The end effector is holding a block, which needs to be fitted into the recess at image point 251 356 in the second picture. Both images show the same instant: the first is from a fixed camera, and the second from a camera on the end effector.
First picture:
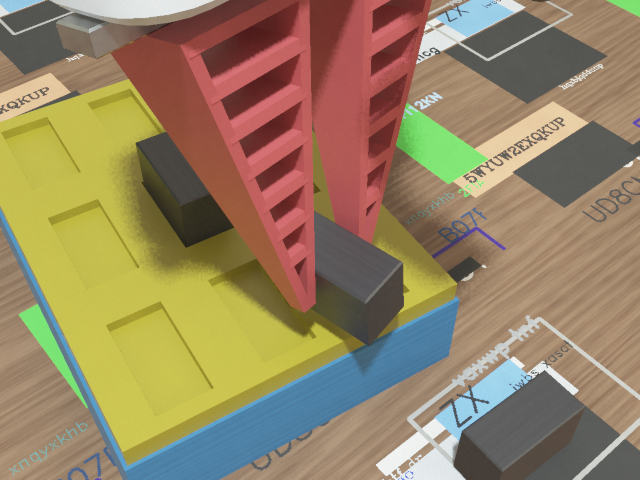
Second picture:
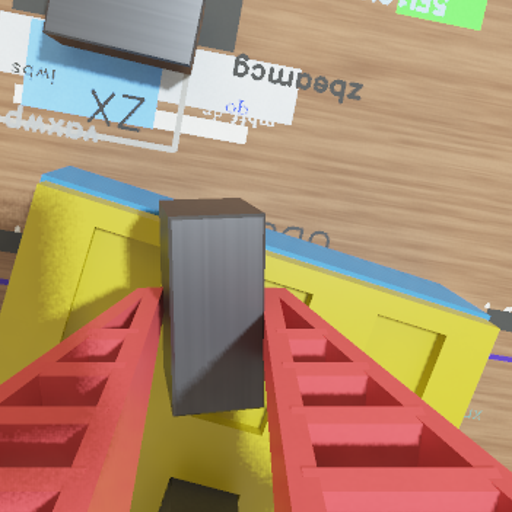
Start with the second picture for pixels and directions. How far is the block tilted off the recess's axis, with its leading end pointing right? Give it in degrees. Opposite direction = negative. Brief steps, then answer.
Leading end at x=200, y=283
20 mm back along its center line: x=215, y=311
If it were straight, that would be at x=202, y=311
The difference has a component of 13.0 px right
At about 5.38 px/mm, that's 13.0 / 5.38 = 2.4 mm
Its back end leans asin(2.4 / 20) = 7° that way, so its leading end points left
=> -7

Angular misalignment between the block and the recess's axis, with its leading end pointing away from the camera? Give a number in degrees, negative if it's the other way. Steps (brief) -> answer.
If it were straight, the block would be seen about 15° from end-on
It's seen about 17° from end-on
Its back end leans 17 - 15 = 2° away from the camera, so its leading end points towards the camera
=> -2

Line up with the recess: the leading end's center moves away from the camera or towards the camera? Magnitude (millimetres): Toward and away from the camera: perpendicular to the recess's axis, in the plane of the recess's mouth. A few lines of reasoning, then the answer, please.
The second picture: leading end at x=200, y=283, recess at x=251, y=356
The first picture: leading end at x=338, y=296, recess at x=260, y=307
Let g be the gap along the axis, d the offset away from the second picture's camera, and s the offset to the right in the second picture
s ≈ -8.6 mm
In the second picture it looks -17.9 mm out along the axis: 0.39 g + 0.92 d + 0.07 s = -17.9
In the first picture it looks 1.3 mm out along the axis: 0.62 g + 0.47 d - 0.62 s = 1.3
Solving: g = 11.4 mm, d = -23.6 mm
=> 23.6 mm away

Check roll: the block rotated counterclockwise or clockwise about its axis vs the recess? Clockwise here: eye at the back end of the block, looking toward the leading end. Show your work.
Across its leading end, its midline runs from x=163, y=285 to x=237, y=281
Matched to the recess, that would run from x=165, y=273 to x=235, y=292
So it's rolled about 19° counterclockwise
=> counterclockwise
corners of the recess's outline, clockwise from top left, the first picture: x=207, y=280, x=257, y=258, x=316, y=337, x=264, y=363
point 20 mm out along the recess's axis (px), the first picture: x=257, y=266
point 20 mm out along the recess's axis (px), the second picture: x=260, y=392
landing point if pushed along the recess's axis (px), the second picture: x=200, y=270
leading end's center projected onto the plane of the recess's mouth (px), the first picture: x=337, y=319

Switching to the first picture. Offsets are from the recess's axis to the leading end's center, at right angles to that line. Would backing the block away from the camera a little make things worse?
No

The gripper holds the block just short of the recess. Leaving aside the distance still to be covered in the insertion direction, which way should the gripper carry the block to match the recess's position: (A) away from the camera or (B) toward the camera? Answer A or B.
A

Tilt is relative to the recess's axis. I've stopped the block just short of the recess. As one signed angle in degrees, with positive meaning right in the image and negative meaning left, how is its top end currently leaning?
-5°
